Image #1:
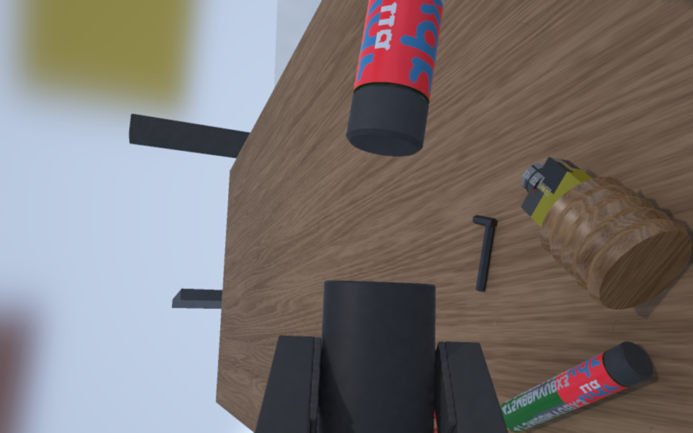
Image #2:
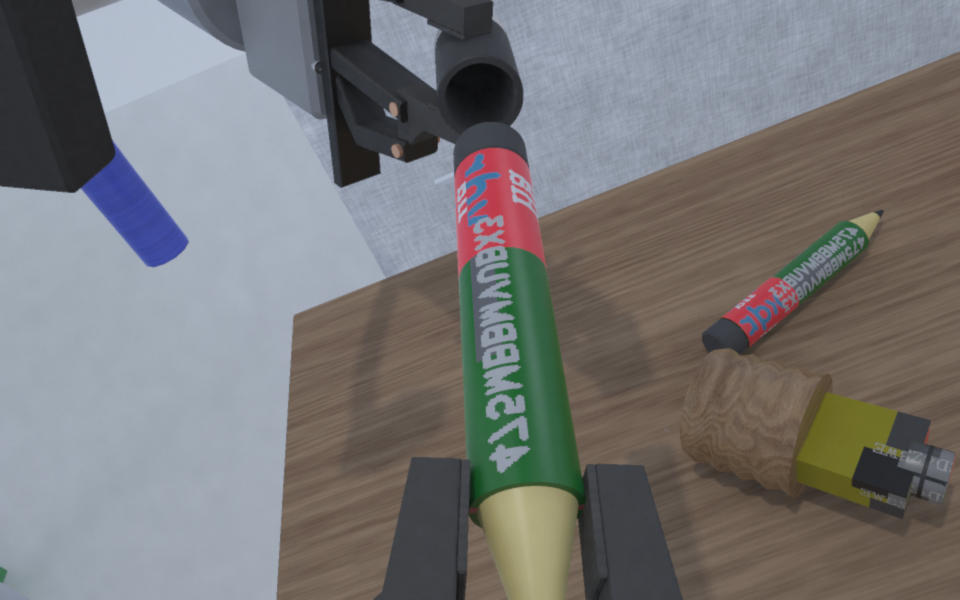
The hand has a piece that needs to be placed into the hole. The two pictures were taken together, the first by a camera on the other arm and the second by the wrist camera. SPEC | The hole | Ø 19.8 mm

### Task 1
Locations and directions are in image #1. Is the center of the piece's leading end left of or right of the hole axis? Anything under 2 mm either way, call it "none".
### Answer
none
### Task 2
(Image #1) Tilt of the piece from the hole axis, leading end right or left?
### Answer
left
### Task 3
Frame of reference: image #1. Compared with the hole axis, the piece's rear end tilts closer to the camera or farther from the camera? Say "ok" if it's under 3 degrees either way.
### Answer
ok
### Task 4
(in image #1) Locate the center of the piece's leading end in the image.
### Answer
(383, 146)
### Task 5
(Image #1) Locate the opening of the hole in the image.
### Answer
(379, 282)
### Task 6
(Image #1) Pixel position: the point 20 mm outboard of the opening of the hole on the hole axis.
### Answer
(382, 190)
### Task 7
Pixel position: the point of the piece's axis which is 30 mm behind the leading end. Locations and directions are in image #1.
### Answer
(403, 21)
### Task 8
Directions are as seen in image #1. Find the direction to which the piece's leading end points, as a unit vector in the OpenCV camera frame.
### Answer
[-0.16, 0.98, -0.13]
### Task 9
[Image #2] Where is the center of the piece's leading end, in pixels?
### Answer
(489, 151)
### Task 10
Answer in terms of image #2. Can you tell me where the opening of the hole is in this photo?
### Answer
(480, 99)
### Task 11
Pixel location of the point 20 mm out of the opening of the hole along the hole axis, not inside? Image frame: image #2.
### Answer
(486, 132)
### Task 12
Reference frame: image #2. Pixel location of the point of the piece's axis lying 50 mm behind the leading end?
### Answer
(506, 306)
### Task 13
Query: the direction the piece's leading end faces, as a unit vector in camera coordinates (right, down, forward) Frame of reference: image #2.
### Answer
[-0.05, -0.73, 0.68]
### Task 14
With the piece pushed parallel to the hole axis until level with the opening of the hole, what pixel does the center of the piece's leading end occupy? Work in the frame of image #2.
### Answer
(480, 99)
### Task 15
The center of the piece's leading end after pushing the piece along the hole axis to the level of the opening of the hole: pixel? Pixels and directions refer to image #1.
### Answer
(379, 282)
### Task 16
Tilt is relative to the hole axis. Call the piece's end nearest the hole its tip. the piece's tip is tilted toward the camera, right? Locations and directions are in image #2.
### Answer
yes
